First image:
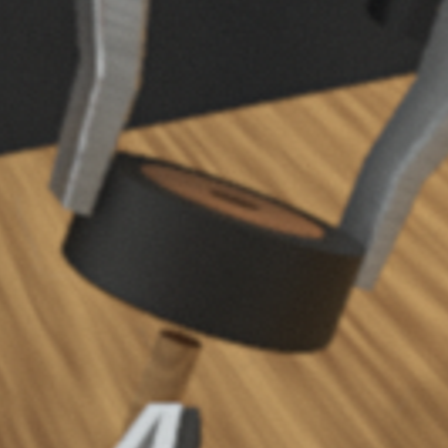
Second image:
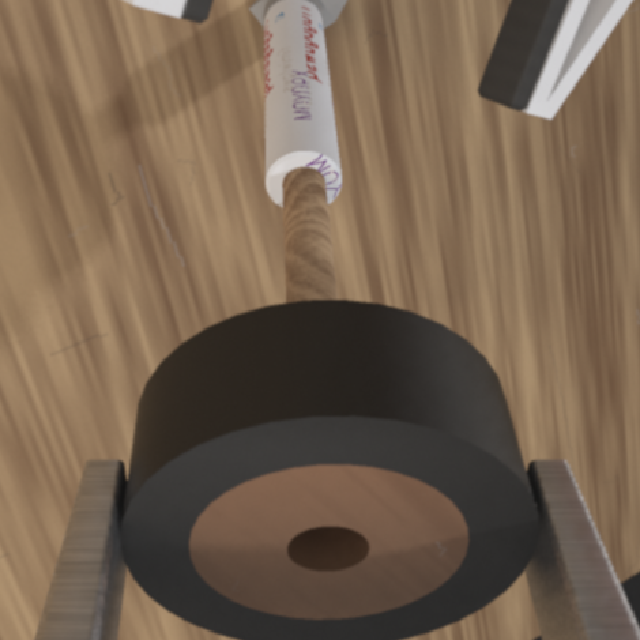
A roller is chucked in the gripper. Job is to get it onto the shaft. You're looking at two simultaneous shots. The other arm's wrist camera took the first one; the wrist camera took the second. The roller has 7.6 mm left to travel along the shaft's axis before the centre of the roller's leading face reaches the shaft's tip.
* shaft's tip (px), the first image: [181, 338]
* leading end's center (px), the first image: [197, 295]
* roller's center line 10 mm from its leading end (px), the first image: [218, 239]
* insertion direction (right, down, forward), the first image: [-0.36, 0.93, 0.07]
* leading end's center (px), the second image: [320, 427]
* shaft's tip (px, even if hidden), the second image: [317, 381]
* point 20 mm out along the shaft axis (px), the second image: [325, 513]
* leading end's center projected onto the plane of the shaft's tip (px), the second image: [317, 381]
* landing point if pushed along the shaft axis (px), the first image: [181, 338]
